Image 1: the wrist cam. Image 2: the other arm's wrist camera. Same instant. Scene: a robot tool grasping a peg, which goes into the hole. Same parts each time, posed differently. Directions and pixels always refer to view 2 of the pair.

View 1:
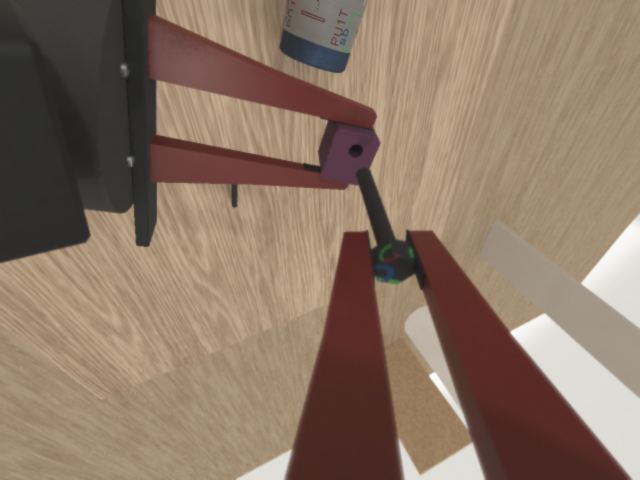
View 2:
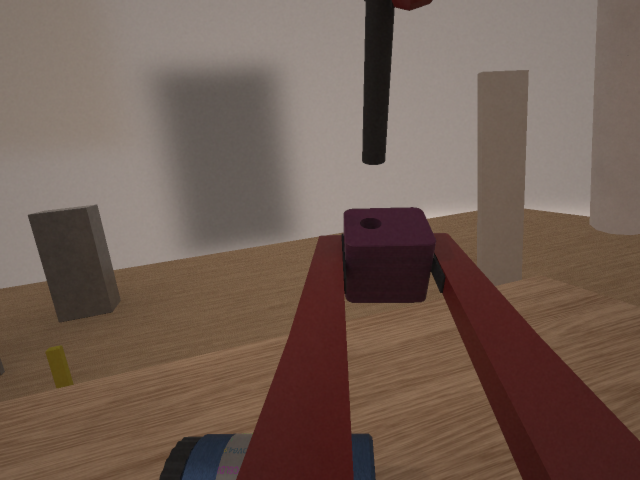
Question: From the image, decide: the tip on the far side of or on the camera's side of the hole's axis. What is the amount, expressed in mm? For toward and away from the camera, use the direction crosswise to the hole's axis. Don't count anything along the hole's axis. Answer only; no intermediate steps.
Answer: 0.1 mm to the camera's side
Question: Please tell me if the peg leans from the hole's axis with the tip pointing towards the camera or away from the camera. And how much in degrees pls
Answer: 0°
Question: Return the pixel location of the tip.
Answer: [373, 160]
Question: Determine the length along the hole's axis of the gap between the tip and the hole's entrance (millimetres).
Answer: 19.2

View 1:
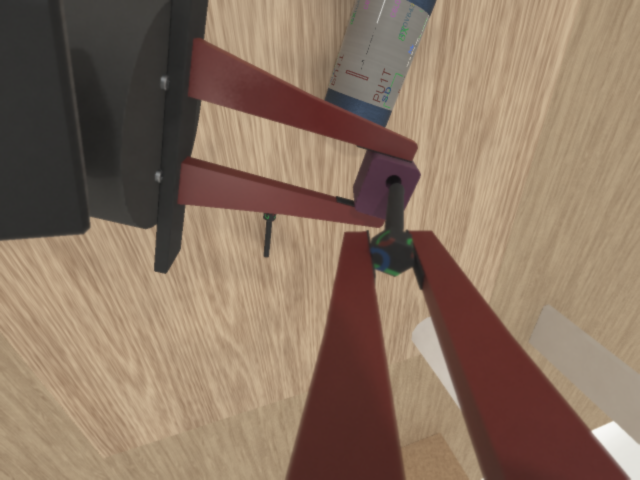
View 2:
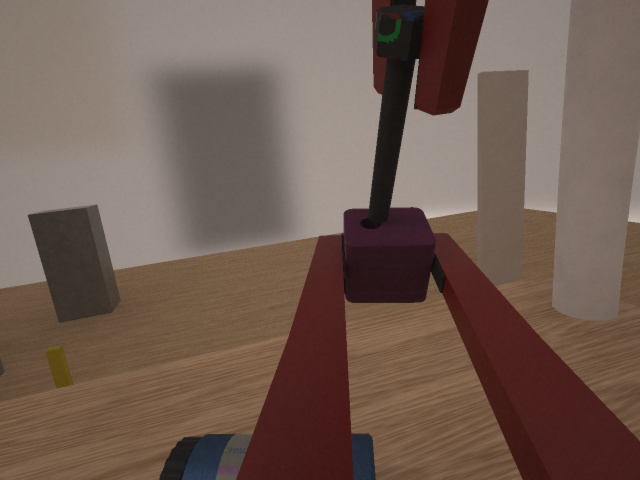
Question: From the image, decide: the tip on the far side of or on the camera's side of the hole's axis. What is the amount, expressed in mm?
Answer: 2.5 mm to the far side
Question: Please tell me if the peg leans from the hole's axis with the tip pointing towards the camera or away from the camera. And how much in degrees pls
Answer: 9° away
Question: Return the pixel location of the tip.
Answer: [378, 216]
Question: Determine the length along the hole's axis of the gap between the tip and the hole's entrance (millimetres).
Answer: 0.9

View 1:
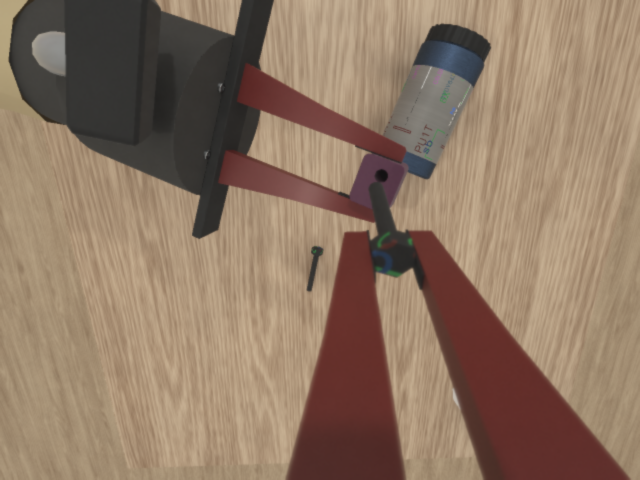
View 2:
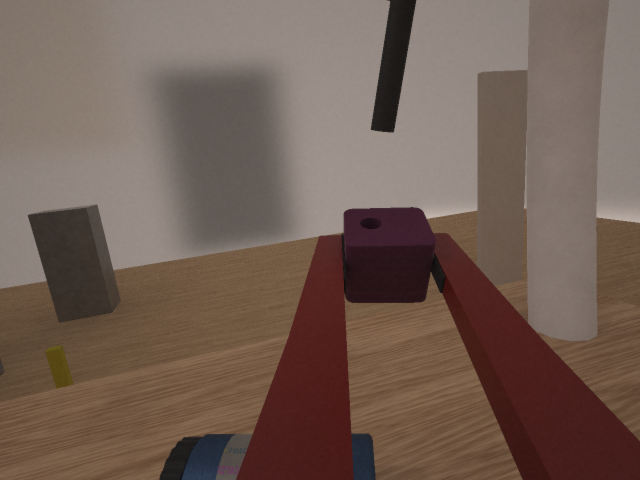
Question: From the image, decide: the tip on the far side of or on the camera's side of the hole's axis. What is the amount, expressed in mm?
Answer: 3.3 mm to the far side
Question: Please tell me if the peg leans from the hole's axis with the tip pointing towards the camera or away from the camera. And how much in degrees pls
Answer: 21° towards
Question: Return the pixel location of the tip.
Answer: [382, 130]
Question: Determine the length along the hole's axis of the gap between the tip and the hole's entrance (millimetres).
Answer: 26.0

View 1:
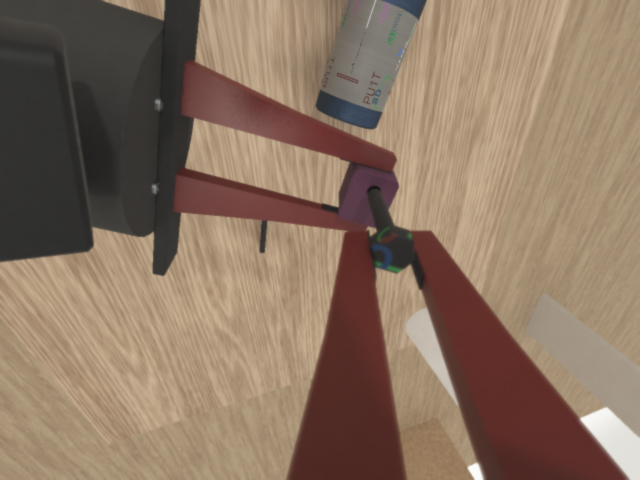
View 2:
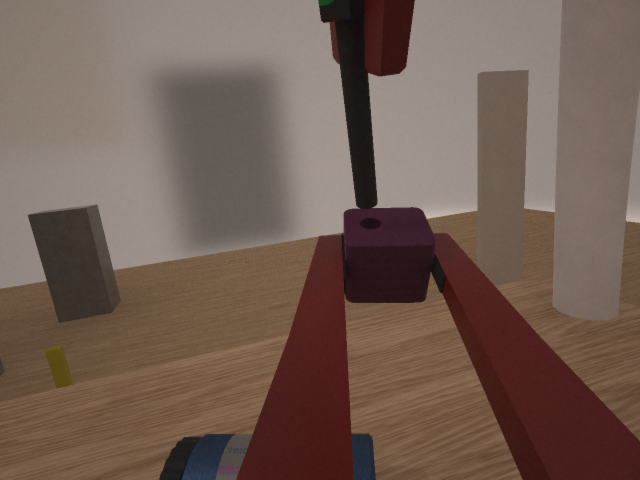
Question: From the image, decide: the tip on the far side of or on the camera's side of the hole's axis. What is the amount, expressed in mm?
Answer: 1.2 mm to the camera's side
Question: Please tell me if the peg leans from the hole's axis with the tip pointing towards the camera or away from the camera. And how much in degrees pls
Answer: 3° away
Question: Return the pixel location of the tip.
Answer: [366, 203]
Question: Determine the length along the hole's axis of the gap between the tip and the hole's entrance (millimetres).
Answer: 7.2

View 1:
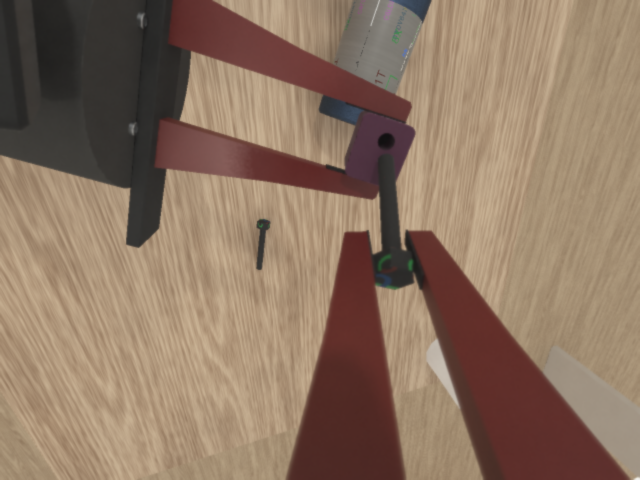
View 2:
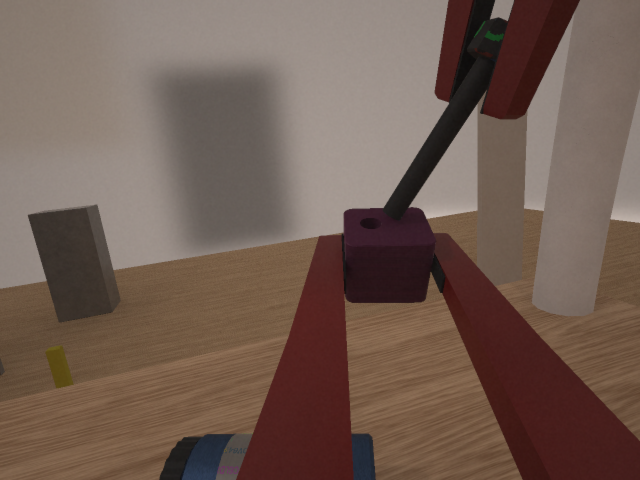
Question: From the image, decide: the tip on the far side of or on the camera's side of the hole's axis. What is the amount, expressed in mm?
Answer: 2.9 mm to the far side
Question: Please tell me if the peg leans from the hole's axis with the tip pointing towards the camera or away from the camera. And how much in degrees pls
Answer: 12° towards
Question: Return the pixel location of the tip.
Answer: [391, 214]
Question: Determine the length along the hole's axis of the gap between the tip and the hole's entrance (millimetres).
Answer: 1.6
